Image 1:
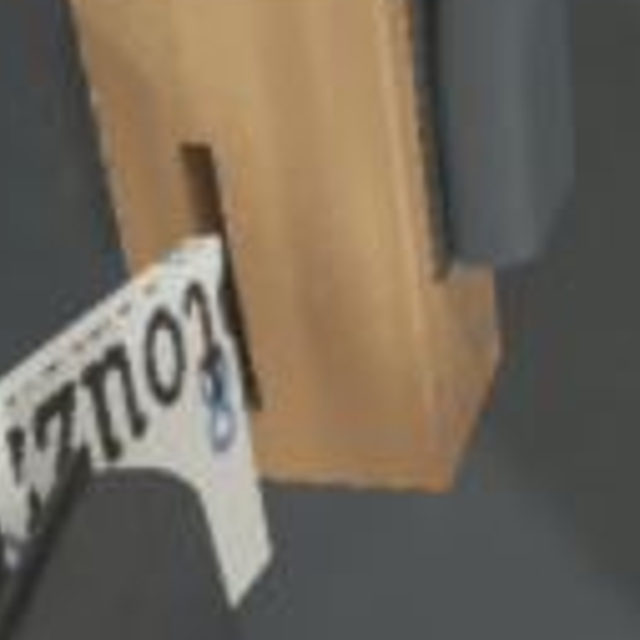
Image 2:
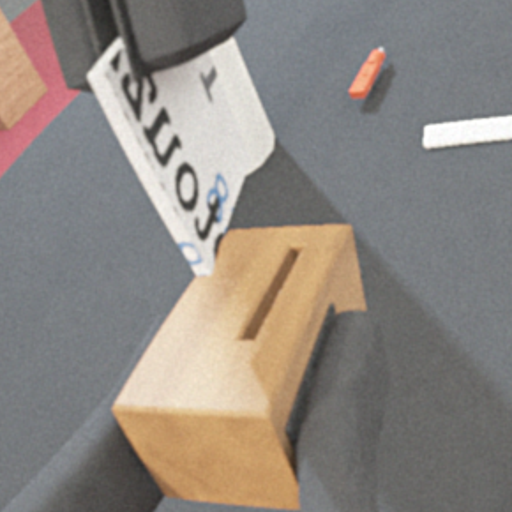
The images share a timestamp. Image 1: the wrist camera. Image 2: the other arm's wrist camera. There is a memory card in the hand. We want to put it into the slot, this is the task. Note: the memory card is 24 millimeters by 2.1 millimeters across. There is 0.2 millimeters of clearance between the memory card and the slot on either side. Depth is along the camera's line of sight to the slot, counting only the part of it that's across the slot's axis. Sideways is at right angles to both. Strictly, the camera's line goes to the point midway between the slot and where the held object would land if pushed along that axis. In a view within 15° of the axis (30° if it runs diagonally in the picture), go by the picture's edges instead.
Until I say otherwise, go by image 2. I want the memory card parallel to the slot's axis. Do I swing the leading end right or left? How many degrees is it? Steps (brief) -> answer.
Leading end at (225, 213)
20 mm back along its center line: (173, 100)
If it were straight, that would be at (195, 81)
The difference has a component of 23.5 px left
At about 7.67 px/mm, that's 23.5 / 7.67 = 3.1 mm
Its tail end leans asin(3.1 / 20) = 9° that way, so its leading end points right
Answer: Left, 9 degrees
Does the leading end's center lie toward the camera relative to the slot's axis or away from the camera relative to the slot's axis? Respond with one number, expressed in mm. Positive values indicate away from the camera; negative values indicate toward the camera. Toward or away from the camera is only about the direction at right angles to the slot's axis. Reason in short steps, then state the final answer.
Image 2: leading end at (225, 213), slot at (273, 286)
Image 1: leading end at (230, 400), slot at (220, 289)
Let g be the gap along the axis, d the offset away from image 2's camera, and s the offset to the right in image 2
s ≈ -4.0 mm
In image 2 it looks 12.3 mm out along the axis: 0.85 g + 0.52 d + 0.01 s = 12.3
In image 1 it looks 4.9 mm across the axis (right is positive): 0.92 d - 0.39 s = 4.9
Solving: g = 12.3 mm, d = 3.6 mm
Answer: 3.6
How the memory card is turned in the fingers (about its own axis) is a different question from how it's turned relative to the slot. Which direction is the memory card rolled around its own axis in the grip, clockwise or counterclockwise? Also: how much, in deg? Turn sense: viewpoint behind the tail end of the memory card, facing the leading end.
Counterclockwise, 3 degrees
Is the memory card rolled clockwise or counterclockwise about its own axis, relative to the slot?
Counterclockwise
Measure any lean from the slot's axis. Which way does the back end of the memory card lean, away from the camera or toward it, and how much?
Toward the camera, 13 degrees.
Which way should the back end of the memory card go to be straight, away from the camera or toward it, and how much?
Away from the camera, 13 degrees.
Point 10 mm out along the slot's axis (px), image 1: (172, 364)
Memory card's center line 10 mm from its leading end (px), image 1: (178, 455)
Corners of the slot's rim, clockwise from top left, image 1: (177, 148), (207, 148), (261, 418), (233, 416)
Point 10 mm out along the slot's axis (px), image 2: (258, 229)
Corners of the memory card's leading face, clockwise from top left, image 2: (239, 162), (251, 160), (211, 275), (198, 277)
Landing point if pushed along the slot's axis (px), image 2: (245, 282)
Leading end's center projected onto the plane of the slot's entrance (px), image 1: (285, 305)
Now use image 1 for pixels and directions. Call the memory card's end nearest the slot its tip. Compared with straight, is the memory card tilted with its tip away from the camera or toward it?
It's tilted with its tip away from the camera.
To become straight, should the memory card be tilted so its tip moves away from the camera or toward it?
It should be tilted so its tip moves toward the camera.
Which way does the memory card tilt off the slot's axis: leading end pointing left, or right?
Right
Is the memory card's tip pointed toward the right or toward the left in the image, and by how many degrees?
Toward the right, 8°
